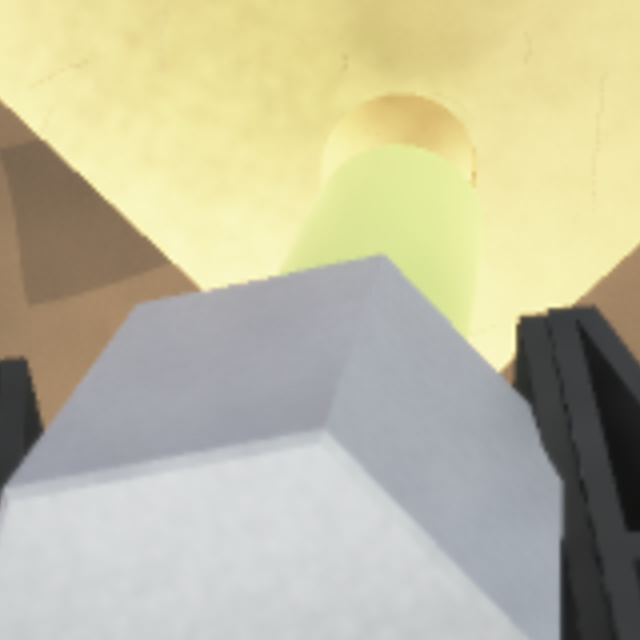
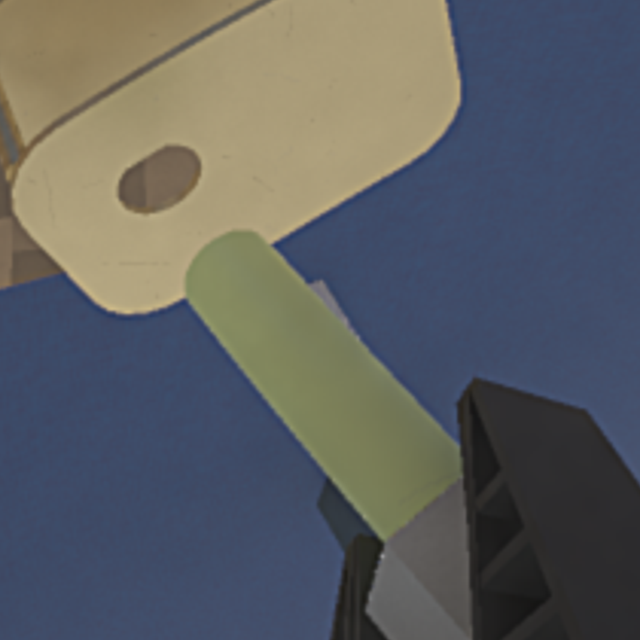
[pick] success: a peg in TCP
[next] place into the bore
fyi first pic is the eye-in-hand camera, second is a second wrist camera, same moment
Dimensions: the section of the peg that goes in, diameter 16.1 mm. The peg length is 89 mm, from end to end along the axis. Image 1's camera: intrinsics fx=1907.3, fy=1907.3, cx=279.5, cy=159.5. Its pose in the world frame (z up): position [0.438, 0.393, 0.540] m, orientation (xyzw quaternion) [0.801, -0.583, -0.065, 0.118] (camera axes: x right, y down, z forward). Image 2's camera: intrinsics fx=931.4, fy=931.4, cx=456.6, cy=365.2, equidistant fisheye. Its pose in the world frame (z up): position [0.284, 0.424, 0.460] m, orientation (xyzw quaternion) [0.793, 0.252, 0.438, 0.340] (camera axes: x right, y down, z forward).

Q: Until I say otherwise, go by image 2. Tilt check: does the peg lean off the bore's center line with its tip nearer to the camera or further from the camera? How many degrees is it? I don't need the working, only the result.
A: further, 7°

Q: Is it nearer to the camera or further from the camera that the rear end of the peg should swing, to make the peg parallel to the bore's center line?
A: further

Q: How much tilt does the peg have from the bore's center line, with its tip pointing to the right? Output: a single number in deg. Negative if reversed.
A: -8

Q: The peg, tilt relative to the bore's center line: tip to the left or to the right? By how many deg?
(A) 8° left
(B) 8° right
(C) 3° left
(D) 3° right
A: A

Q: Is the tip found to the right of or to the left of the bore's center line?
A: right

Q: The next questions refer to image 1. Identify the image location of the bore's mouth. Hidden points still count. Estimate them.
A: (398,169)

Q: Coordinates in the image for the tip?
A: (397,229)

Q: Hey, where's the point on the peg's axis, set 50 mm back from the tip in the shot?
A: (331,427)

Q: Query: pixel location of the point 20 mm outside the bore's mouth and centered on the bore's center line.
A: (418,225)

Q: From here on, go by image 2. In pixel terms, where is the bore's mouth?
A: (160,180)

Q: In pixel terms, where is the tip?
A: (227,270)

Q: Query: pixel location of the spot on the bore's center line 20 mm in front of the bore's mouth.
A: (201,258)

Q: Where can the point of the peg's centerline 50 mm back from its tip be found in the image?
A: (412,483)

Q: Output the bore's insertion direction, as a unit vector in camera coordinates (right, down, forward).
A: [-0.52, -0.76, 0.39]

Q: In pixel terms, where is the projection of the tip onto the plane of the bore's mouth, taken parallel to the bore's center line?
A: (171,169)

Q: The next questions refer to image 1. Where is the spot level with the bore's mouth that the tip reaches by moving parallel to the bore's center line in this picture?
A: (374,156)

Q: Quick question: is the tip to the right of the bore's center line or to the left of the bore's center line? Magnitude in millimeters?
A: left, 2.0 mm

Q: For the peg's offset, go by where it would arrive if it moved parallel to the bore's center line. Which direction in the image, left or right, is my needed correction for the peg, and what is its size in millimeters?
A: Right, 2.0 mm

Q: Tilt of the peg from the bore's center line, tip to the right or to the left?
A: right

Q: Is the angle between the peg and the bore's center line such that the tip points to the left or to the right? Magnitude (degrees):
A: right, 9°
